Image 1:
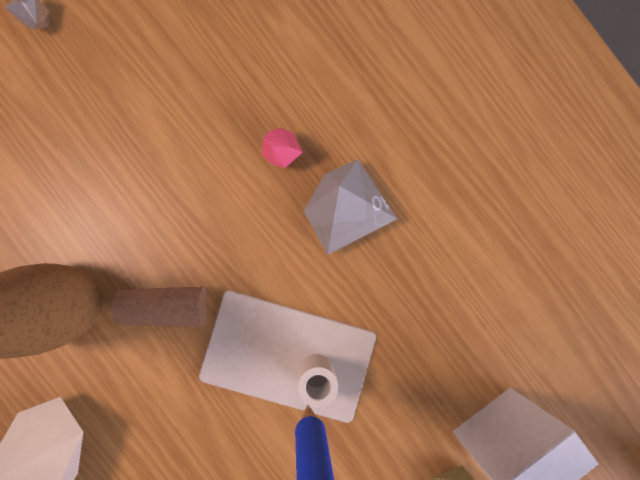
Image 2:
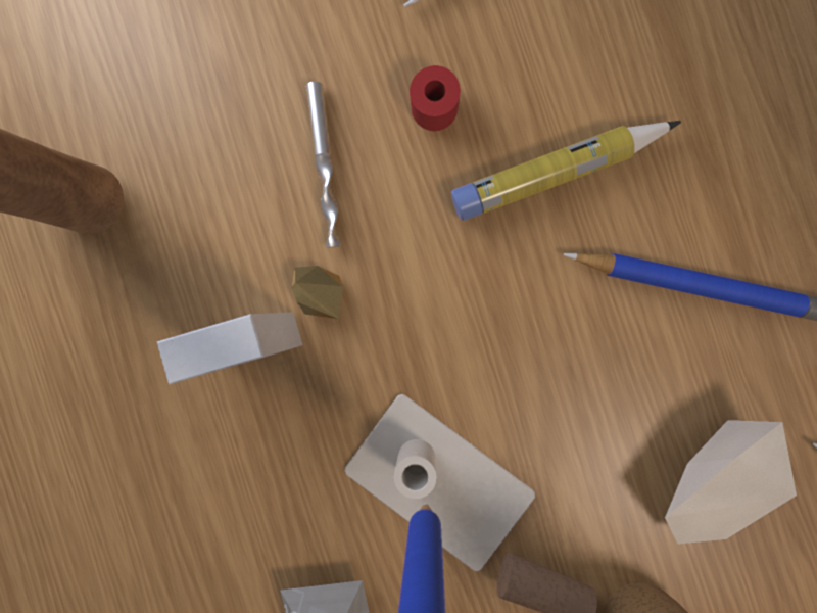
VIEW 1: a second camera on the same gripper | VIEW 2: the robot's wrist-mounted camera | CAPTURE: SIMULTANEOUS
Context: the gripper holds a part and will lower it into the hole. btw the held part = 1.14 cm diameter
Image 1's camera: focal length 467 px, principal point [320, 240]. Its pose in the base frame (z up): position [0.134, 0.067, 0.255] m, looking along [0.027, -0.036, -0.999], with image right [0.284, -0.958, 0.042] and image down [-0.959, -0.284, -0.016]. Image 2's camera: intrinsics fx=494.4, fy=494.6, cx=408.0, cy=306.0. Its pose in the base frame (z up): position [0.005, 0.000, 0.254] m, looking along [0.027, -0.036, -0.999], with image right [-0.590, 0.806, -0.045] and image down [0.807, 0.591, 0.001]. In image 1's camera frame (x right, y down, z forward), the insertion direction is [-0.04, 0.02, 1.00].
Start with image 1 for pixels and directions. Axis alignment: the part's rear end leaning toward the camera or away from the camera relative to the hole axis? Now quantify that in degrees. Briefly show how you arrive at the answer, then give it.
If it were straight, the part would be seen about 19° from end-on
It's seen about 22° from end-on
Its rear end leans 22 - 19 = 3° away from the camera, so its leading end points toward the camera
Final answer: 3° away
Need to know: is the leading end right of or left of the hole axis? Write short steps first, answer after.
Leading end at [307, 405], hole at [318, 387]
Gap along the axis ≈ 25.2 mm
Pushed straight in, it lands at [306, 387]
Its miss has a component of 11.3 px left
Scale that way ≈ 2.09 px/mm
Offset = 11.3 / 2.09 = 5.4 mm
Final answer: Left
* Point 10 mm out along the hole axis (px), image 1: [319, 394]
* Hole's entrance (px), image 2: [415, 477]
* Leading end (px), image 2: [425, 503]
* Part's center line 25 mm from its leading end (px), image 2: [425, 527]
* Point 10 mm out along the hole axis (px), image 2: [414, 485]
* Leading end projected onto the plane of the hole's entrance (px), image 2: [426, 481]
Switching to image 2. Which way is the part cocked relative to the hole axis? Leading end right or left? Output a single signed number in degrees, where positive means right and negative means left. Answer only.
0
